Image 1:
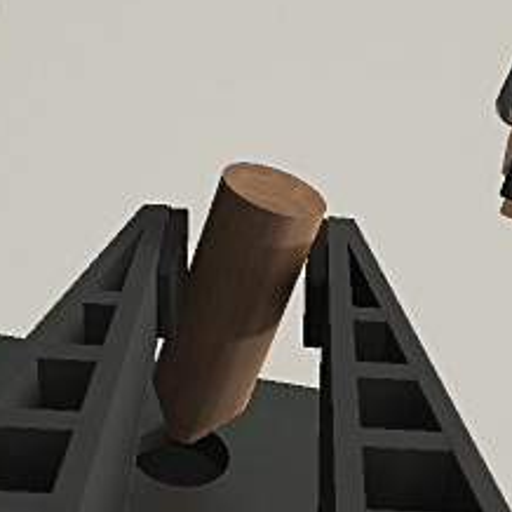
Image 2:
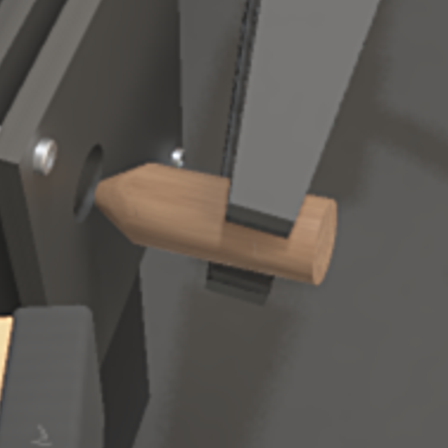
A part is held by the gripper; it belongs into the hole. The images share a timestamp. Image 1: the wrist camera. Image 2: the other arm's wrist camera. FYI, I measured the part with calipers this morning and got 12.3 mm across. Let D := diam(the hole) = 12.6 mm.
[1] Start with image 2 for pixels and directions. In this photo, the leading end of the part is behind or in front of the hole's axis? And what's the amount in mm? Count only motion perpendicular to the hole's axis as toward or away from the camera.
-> in front, 0.5 mm

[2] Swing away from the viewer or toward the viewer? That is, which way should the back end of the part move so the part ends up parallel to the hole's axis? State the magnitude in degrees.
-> away, 8°

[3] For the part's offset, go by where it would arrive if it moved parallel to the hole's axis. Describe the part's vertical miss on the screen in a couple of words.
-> Too far down

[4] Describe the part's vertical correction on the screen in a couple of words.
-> Move it up
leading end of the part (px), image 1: [182, 432]
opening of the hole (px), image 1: [180, 452]
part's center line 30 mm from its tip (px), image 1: [259, 231]
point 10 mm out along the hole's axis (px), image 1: [192, 390]
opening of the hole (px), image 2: [89, 183]
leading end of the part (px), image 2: [100, 193]
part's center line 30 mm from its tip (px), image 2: [287, 234]
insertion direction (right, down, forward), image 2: [-0.96, -0.21, 0.20]
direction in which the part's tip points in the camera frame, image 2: [-0.93, -0.15, 0.34]
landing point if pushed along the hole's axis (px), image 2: [86, 190]
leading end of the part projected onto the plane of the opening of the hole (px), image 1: [180, 446]

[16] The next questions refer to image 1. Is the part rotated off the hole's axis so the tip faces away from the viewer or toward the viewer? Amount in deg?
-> toward, 3°

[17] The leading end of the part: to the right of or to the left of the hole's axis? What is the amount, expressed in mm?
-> left, 0.2 mm
